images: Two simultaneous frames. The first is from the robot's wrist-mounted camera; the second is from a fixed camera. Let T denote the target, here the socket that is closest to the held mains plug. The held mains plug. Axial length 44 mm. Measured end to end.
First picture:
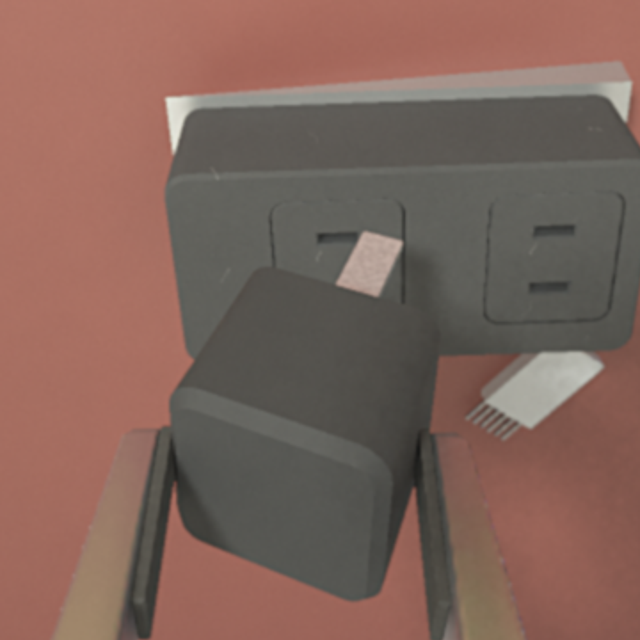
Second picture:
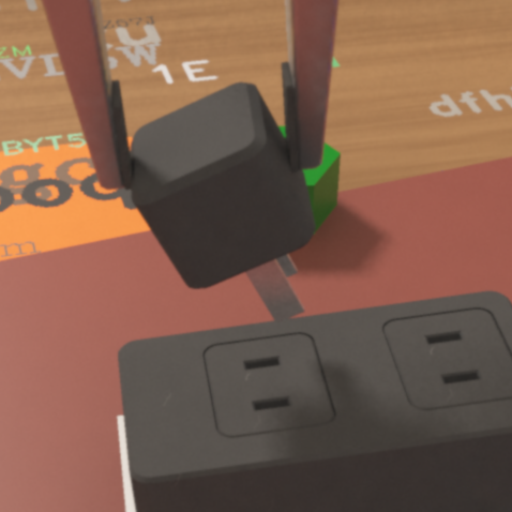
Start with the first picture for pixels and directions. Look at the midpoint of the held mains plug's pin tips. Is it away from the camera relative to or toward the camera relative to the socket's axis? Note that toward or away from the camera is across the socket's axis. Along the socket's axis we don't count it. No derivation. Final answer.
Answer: toward
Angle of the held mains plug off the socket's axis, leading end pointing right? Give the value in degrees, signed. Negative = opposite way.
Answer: 21.3
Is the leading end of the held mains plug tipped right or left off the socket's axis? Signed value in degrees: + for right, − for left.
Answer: 21.3
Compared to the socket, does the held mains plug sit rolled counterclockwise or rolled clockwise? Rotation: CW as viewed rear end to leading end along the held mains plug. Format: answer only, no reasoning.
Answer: clockwise
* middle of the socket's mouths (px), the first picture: [339, 267]
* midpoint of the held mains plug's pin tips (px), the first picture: [381, 270]
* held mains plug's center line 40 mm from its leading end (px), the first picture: [282, 480]
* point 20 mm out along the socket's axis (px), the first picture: [342, 352]
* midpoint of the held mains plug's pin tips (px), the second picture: [287, 296]
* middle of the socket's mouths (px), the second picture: [267, 382]
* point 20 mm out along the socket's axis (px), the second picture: [260, 304]
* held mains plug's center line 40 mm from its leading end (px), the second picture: [200, 150]
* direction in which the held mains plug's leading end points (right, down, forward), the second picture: [0.46, 0.73, 0.50]
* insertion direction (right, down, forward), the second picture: [0.11, 0.84, 0.54]
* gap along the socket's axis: 13.1 mm
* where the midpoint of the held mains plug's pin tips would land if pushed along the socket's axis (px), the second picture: [291, 346]
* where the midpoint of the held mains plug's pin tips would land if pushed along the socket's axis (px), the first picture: [376, 219]
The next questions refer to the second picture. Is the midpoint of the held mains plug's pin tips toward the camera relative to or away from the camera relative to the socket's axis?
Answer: away
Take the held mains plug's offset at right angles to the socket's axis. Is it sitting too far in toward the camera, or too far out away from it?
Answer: Too far out away from it
